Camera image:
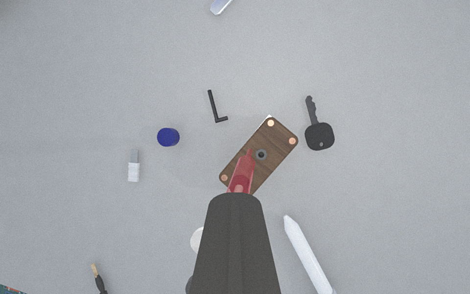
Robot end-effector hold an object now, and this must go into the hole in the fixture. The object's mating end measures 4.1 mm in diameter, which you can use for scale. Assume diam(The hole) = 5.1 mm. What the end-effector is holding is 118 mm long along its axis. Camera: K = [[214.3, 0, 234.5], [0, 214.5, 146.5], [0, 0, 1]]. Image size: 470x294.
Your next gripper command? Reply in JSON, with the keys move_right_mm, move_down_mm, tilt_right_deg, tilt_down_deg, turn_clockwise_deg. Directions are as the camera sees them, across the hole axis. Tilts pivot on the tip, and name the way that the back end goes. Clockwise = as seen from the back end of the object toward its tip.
{"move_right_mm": 8.7, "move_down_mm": 4.4, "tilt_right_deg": 2, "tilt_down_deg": -17, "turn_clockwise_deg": 0}
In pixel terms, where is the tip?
(250, 150)
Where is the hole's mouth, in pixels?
(261, 154)
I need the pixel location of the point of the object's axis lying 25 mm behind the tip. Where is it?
(246, 163)
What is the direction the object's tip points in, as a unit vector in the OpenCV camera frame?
[0.17, -0.35, 0.92]
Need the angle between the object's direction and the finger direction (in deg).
11
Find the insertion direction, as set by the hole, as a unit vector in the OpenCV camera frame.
[0.14, -0.06, 0.99]
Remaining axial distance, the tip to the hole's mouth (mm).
Unclear when looking along the axis: roughly 0 to 14 mm. A look from the side would help.
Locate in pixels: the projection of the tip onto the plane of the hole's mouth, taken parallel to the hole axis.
(250, 149)
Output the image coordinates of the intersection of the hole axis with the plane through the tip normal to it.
(261, 155)
